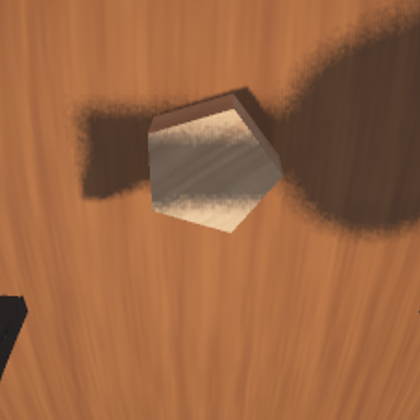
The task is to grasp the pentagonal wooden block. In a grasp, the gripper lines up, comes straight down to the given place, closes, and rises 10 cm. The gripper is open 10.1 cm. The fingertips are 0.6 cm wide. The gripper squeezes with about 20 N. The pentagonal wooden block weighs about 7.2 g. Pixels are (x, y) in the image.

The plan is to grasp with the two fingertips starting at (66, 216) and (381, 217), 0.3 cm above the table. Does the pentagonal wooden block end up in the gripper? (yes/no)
no
